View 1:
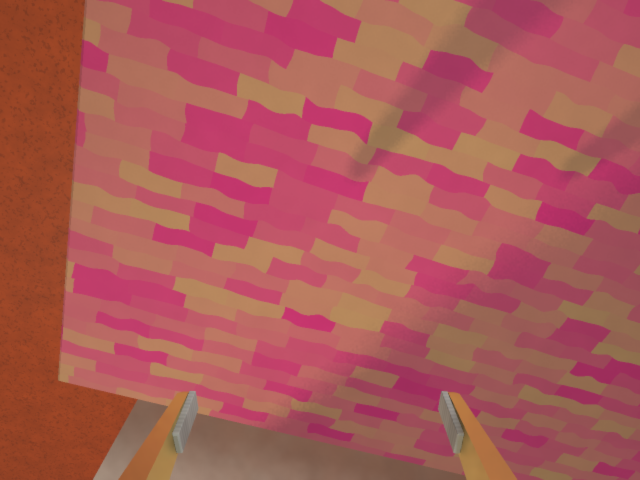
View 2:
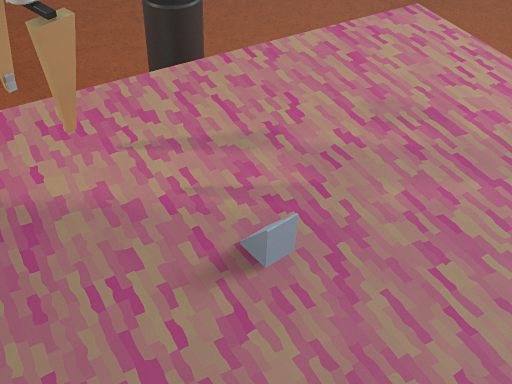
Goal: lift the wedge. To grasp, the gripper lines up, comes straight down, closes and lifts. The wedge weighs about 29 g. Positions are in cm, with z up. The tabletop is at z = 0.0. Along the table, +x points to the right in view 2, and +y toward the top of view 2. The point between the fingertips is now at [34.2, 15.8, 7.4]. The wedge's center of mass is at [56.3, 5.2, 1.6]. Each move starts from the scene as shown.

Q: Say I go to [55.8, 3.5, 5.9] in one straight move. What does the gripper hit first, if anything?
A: Nothing

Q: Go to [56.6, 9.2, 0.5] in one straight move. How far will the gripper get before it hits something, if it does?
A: About 20.2 cm

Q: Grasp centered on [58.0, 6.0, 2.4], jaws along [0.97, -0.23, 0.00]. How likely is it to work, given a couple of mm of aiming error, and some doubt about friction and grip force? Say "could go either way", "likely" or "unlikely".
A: unlikely

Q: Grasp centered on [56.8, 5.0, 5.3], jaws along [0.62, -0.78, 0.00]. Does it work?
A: No

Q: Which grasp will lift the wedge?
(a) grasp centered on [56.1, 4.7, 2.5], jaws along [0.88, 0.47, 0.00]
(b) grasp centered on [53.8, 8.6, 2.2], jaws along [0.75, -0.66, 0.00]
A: (a)
